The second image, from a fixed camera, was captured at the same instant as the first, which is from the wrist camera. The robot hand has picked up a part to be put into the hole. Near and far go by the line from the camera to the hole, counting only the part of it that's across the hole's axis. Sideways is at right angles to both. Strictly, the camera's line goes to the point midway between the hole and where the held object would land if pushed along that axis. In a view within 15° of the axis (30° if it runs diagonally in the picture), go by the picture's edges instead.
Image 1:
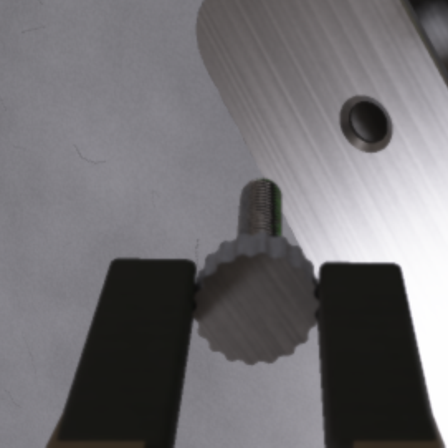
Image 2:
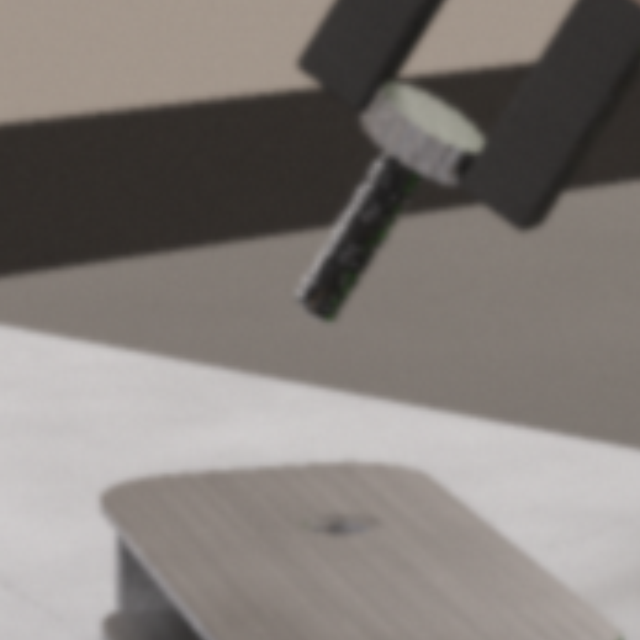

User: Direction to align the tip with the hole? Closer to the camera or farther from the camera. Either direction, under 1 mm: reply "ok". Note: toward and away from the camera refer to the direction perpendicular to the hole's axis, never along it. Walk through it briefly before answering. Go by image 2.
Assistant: Image 2: tip at (313, 309), hole at (341, 523)
Image 1: tip at (261, 196), hole at (365, 124)
Let g be the gap along the axis, d the offset away from image 2's camera, and s the offset to the right in image 2
s ≈ -3.2 mm
In image 2 it looks 25.2 mm out along the axis: 0.97 g + 0.24 d = 25.2
In image 1 it looks -0.7 mm across the axis (down is positive): -0.92 d + 0.39 s = -0.7
Solving: g = 26.1 mm, d = -0.6 mm
So: ok
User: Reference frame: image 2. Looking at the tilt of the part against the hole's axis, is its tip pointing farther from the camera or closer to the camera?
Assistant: Farther
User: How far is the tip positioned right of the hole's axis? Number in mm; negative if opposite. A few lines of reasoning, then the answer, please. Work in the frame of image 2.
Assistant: Tip at (313, 309), hole at (341, 523)
Gap along the axis ≈ 26.1 mm
Pushed straight in, it lands at (314, 525)
Its miss has a component of 27.4 px left
Scale that way ≈ 8.45 px/mm
Offset = 27.4 / 8.45 = 3.2 mm
So: -3.2
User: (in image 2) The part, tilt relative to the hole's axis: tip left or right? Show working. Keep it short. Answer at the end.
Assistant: Tip at (313, 309)
20 mm back along its center line: (400, 171)
If it were straight, that would be at (312, 141)
The difference has a component of 87.6 px right
At about 8.58 px/mm, that's 87.6 / 8.58 = 10.2 mm
Its back end leans asin(10.2 / 20) = 31° that way, so its tip points left
So: Left
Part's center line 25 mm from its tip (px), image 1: (256, 295)
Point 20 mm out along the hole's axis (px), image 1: (301, 172)
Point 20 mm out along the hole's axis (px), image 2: (340, 358)
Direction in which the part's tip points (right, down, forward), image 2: [-0.53, 0.82, 0.22]
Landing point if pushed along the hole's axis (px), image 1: (350, 130)
